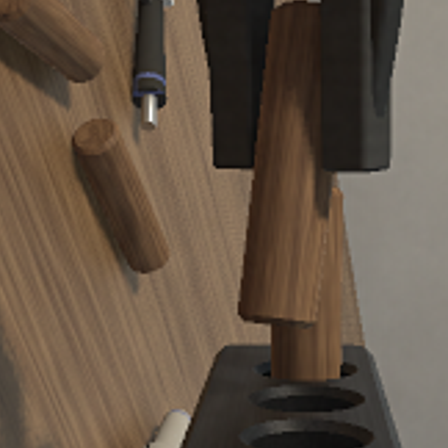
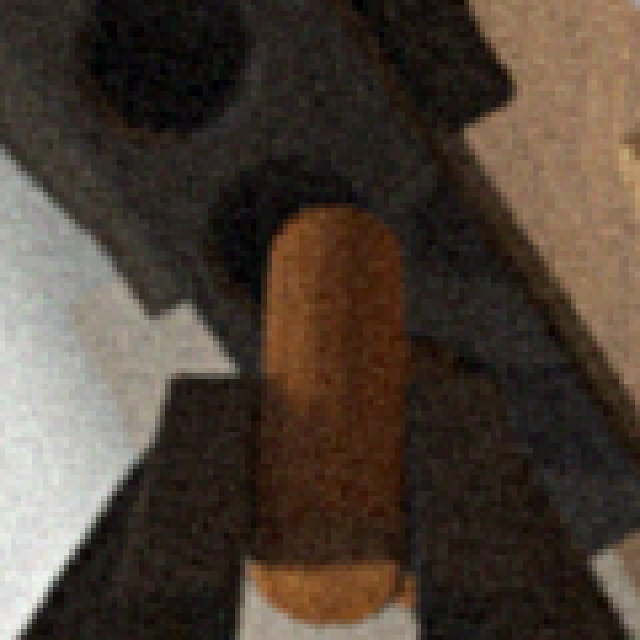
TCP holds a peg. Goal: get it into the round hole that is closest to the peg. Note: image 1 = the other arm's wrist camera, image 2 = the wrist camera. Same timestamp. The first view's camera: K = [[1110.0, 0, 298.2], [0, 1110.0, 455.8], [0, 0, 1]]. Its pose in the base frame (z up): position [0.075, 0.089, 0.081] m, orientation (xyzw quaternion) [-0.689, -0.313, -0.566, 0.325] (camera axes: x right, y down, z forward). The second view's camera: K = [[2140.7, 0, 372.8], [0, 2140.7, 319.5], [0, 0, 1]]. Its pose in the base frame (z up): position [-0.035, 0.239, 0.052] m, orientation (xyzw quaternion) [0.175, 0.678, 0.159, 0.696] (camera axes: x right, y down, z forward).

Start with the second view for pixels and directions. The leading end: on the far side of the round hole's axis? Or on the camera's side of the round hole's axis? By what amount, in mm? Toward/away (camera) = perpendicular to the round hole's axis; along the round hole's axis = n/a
camera's side, 2.5 mm
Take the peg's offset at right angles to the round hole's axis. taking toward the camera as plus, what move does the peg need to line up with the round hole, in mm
-2.5 mm
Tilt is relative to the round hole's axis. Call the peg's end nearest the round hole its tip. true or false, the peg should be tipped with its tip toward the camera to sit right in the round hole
false
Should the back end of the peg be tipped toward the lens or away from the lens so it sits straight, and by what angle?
Toward the lens, 12°
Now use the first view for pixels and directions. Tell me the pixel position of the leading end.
(275, 325)
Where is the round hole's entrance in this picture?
(306, 398)
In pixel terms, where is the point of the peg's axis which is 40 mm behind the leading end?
(309, 38)
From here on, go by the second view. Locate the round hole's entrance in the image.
(296, 243)
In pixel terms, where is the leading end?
(337, 258)
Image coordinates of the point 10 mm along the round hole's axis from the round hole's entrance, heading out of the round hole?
(293, 279)
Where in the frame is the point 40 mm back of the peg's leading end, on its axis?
(330, 542)
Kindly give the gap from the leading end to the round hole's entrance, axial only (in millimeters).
10.6 mm
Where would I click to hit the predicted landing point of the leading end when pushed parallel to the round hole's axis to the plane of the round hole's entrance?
(338, 220)
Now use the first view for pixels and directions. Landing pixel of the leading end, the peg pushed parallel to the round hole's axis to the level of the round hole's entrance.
(275, 397)
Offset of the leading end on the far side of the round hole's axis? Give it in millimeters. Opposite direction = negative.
+0.3
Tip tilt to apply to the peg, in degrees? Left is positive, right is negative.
-7°
